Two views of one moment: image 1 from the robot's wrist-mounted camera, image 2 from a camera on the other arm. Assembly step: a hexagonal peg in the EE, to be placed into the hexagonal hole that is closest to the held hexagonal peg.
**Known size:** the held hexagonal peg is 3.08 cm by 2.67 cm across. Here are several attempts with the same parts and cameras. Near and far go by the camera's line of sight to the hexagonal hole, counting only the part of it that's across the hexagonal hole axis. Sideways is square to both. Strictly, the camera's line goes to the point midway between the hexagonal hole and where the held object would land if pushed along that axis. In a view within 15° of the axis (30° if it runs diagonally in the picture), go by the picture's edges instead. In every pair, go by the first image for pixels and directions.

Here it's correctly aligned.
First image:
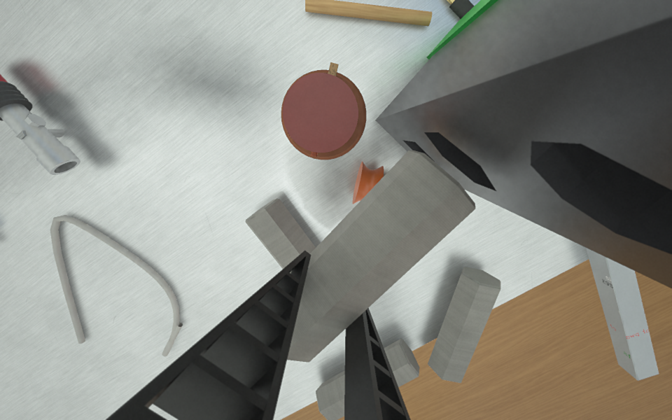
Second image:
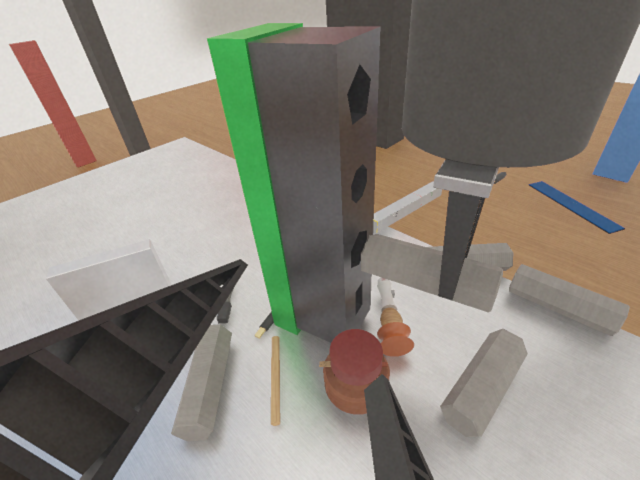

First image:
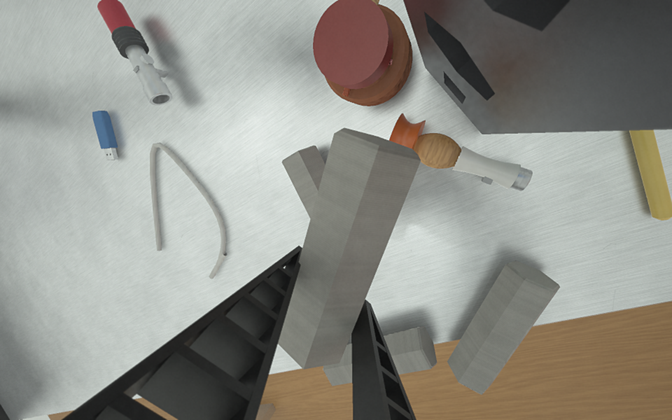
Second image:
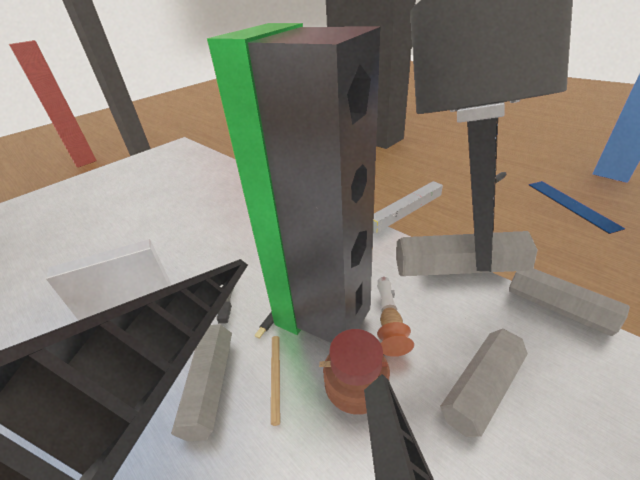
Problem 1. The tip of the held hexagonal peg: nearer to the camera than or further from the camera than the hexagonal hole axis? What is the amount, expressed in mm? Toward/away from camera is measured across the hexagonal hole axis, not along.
2 mm nearer
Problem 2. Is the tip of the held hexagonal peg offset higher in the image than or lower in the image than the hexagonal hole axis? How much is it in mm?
1 mm lower
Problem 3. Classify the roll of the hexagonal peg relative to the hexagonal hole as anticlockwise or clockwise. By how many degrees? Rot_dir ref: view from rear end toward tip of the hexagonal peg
14.7° clockwise

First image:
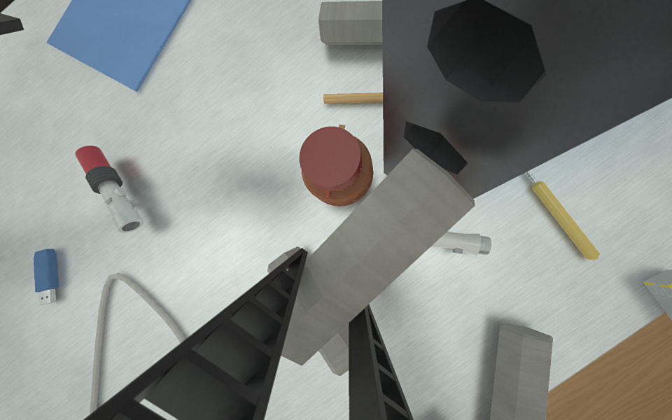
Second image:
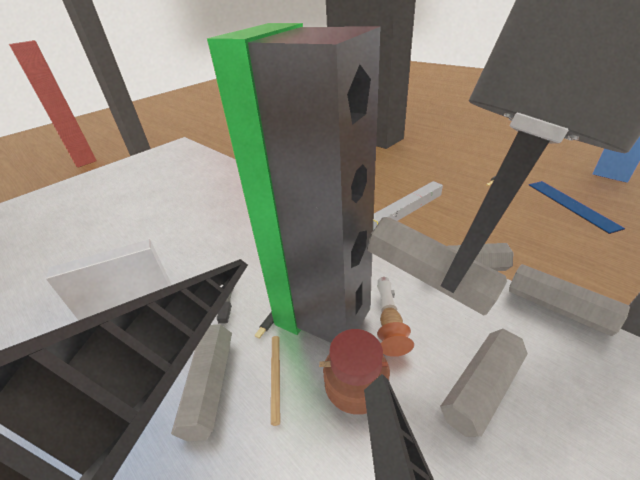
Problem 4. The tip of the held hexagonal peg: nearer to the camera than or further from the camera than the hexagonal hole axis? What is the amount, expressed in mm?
12 mm nearer
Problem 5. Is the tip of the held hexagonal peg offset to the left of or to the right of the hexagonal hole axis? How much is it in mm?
9 mm right
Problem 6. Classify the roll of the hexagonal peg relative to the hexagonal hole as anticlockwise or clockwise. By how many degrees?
3.1° clockwise

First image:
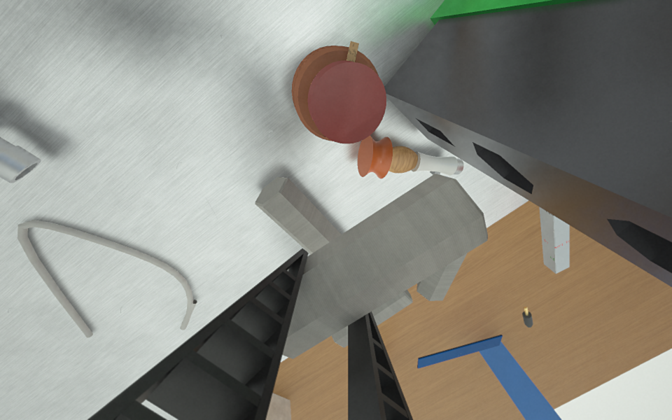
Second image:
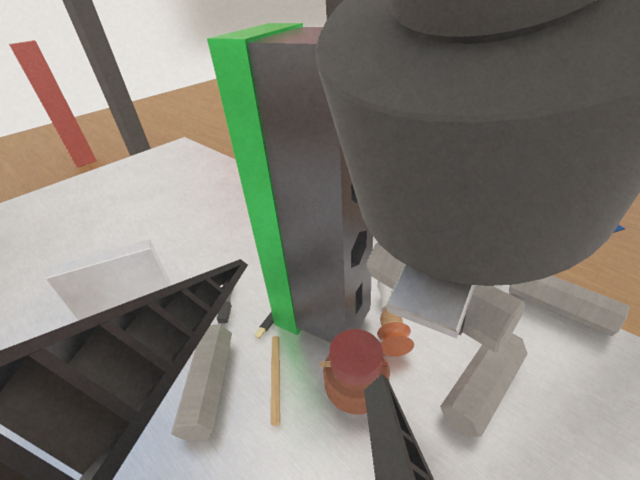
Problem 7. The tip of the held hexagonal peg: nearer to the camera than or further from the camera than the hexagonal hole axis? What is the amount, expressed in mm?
16 mm nearer
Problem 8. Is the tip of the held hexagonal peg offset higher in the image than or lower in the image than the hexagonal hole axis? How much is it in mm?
0 mm
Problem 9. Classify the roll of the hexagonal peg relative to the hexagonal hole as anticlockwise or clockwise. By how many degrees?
19.9° anticlockwise

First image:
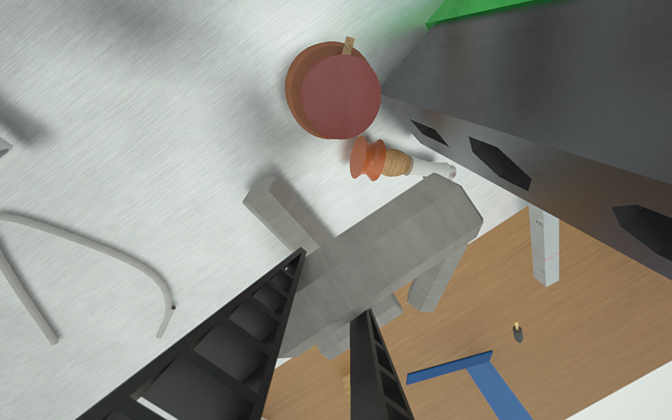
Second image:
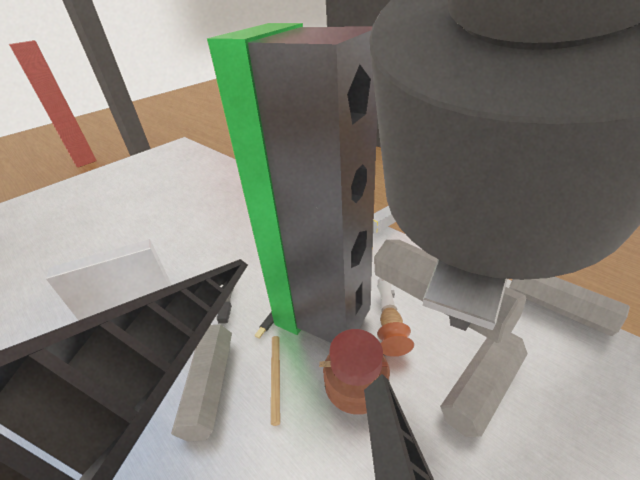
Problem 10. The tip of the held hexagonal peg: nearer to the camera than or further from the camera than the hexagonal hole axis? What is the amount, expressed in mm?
4 mm nearer
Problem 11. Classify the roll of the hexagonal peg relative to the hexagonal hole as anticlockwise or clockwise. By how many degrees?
0.5° anticlockwise
